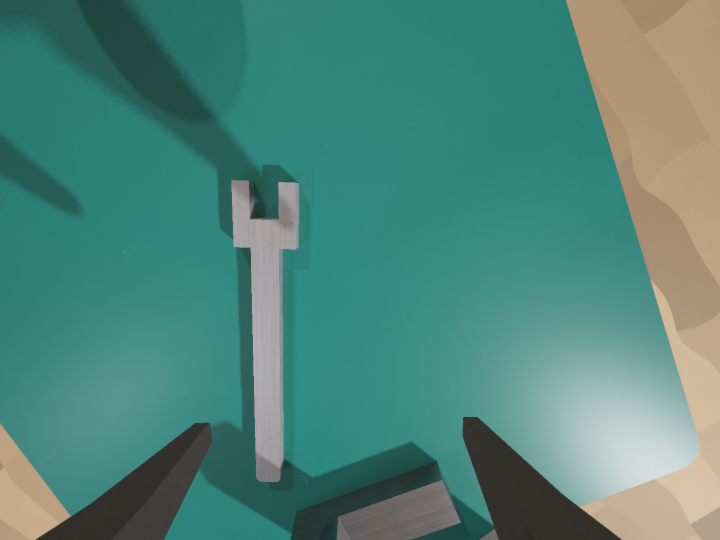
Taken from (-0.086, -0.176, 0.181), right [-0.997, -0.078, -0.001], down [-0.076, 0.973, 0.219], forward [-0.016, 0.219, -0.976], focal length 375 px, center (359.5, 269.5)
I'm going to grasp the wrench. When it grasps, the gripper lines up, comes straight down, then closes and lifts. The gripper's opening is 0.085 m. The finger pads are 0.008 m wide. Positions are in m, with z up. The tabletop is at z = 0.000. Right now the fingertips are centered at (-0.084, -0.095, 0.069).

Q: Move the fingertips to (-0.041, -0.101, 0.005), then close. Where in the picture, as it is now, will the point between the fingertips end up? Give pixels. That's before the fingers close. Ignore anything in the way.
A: (258, 331)

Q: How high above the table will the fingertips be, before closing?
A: 0.005 m

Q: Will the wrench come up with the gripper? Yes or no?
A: Yes

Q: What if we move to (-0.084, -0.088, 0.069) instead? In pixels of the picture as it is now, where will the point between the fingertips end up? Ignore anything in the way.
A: (335, 447)

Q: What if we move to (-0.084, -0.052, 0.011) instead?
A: (338, 432)

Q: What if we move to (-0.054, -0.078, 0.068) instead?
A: (248, 464)
